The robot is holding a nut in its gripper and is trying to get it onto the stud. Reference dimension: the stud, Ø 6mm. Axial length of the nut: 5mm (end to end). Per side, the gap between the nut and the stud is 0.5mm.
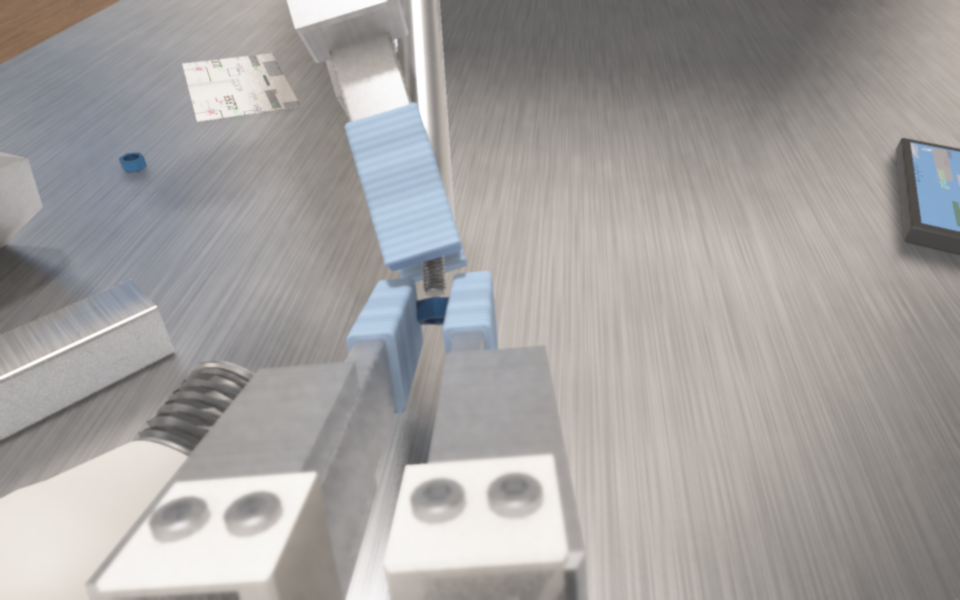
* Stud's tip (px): [435, 293]
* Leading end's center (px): [436, 301]
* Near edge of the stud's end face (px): [434, 290]
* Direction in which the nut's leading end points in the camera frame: [-0.07, -0.97, 0.24]
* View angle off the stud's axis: 75°
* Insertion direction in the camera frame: [-0.07, -0.97, 0.24]
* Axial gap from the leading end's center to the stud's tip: 2 mm
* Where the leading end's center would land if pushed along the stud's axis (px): [435, 292]
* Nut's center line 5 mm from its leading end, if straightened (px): [437, 320]
